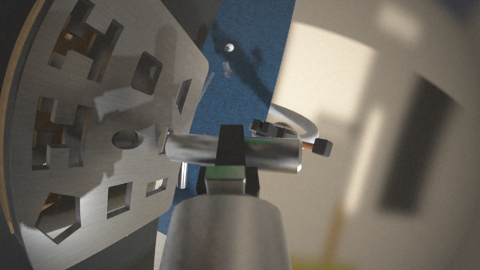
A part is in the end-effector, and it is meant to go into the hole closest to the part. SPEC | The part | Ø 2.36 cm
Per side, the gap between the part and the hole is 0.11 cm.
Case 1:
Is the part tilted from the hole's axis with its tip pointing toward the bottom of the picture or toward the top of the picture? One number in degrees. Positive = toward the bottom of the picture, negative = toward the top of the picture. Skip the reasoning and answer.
11
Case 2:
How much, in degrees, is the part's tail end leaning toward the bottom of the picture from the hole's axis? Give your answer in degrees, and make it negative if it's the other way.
-11
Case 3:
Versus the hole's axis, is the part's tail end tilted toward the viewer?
Yes
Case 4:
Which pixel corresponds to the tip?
x=172, y=147
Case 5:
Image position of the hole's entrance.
x=167, y=141
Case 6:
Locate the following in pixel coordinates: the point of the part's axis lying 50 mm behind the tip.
x=226, y=151
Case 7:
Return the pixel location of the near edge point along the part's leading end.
x=165, y=144
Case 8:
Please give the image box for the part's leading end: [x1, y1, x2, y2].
[165, 135, 179, 158]
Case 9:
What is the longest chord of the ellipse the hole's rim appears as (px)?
29 px
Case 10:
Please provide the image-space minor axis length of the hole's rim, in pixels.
15 px
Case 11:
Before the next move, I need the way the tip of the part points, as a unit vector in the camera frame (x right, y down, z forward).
[-0.95, -0.04, 0.31]
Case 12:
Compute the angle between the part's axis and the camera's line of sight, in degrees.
51°
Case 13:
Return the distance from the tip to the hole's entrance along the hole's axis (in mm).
8.5 mm
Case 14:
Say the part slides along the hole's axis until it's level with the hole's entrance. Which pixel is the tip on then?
x=164, y=144
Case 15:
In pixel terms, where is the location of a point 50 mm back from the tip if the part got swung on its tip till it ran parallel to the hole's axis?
x=227, y=166
